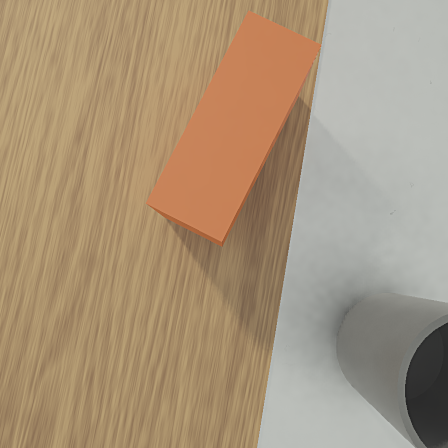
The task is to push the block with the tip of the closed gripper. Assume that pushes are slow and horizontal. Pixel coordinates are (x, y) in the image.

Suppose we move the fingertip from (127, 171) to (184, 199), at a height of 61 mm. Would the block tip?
No
